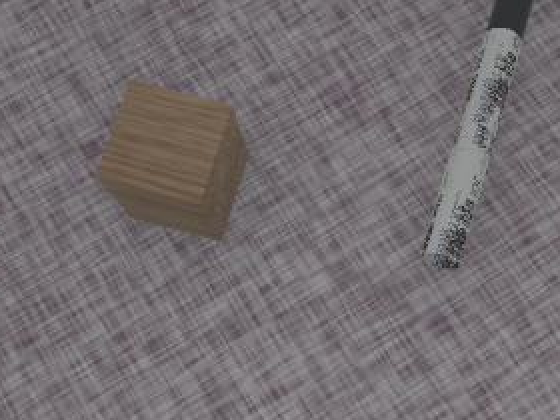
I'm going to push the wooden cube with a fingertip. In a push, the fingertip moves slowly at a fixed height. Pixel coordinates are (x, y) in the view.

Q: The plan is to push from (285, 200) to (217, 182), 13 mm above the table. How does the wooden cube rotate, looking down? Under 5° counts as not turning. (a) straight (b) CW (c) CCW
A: a
